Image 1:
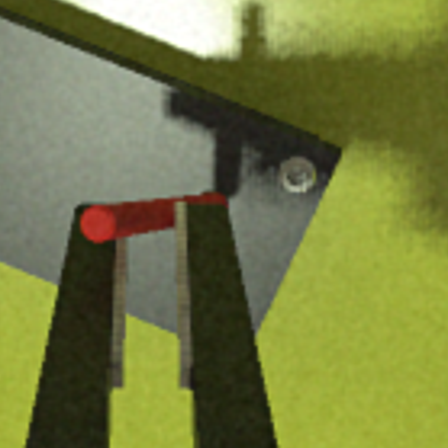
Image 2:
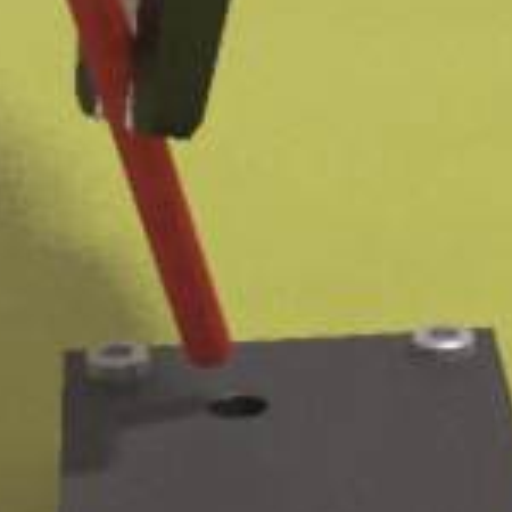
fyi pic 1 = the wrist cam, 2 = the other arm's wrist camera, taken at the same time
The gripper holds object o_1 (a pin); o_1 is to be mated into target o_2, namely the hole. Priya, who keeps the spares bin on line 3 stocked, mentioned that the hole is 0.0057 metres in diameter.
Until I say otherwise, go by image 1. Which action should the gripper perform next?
Swing the pin's back end 15.9° to the right and 13.9° further from the camera, pivoting on its tip. Shift the pin 0.7 mm to the left and 2.3 mm further from the camera. Then guide it straight in.
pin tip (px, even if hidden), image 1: (215, 206)
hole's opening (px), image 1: (211, 206)
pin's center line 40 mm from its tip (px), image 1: (122, 219)
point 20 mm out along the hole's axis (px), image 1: (195, 252)
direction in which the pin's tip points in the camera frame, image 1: [0.36, -0.07, 0.93]
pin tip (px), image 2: (211, 355)
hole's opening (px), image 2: (238, 406)
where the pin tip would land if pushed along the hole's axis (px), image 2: (213, 405)
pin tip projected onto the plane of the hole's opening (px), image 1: (219, 195)
